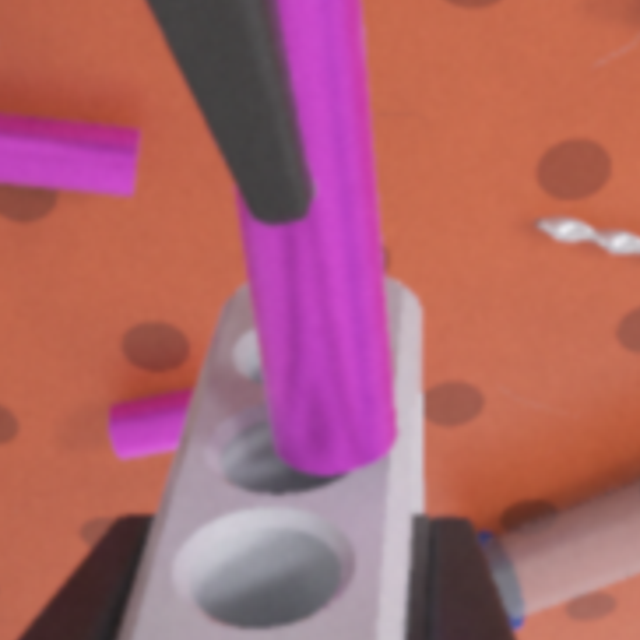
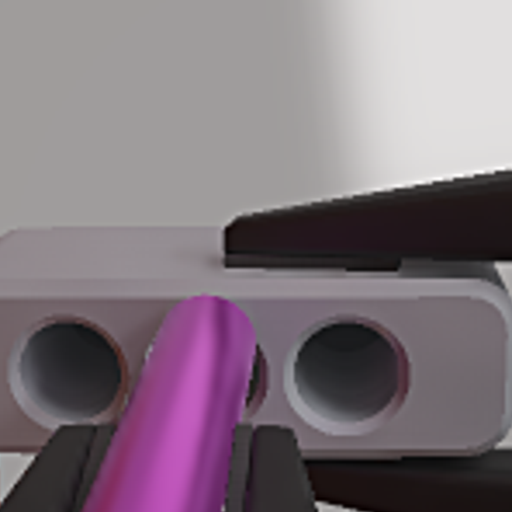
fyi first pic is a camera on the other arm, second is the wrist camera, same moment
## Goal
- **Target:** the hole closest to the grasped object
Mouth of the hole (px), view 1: [286, 444]
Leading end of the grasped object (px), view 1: [335, 436]
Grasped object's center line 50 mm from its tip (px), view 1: [287, 26]
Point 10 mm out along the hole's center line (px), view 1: [279, 375]
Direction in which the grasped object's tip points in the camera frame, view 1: [0.05, 0.83, 0.55]
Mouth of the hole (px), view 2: [205, 376]
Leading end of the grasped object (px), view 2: [207, 342]
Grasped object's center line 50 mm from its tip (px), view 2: [159, 495]
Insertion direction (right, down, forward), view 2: [0.00, -0.25, 0.97]
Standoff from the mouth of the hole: 1.8 mm
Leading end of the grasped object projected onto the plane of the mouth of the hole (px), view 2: [208, 338]
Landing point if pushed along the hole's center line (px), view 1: [336, 448]
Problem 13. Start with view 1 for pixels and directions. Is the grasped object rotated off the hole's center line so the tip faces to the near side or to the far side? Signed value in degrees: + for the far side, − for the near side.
-1
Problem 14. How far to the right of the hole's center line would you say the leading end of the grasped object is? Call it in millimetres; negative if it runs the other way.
6.0
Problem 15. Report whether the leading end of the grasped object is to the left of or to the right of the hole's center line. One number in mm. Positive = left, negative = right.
-6.0
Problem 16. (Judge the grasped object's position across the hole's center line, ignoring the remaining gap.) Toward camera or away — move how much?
1.6 mm away from the camera.
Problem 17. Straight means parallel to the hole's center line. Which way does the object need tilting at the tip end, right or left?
Left
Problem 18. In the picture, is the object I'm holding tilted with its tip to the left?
No
